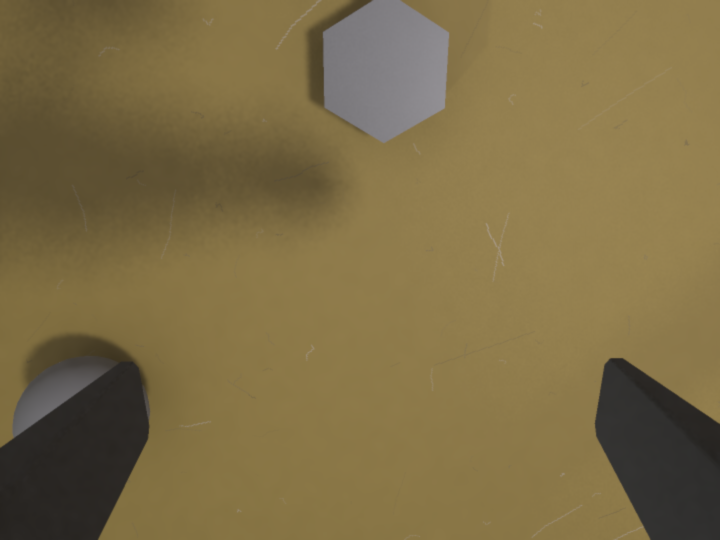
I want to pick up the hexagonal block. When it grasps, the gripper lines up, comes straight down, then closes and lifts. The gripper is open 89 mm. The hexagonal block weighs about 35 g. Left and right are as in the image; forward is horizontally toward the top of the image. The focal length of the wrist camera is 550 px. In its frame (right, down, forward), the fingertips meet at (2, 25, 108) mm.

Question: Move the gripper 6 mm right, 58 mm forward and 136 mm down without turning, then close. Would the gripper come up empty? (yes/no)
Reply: no

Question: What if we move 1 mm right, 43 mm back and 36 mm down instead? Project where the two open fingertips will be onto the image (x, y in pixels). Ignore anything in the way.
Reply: (218, 453) and (530, 452)

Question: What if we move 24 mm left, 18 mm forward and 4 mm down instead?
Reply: (15, 306) and (479, 302)

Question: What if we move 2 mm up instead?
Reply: (139, 405) and (604, 402)

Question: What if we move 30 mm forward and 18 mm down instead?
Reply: (156, 226) and (587, 221)

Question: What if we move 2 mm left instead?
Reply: (133, 397) and (588, 394)

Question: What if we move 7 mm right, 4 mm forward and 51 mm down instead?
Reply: (237, 282) and (555, 279)

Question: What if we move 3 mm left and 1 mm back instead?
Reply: (128, 402) and (581, 399)
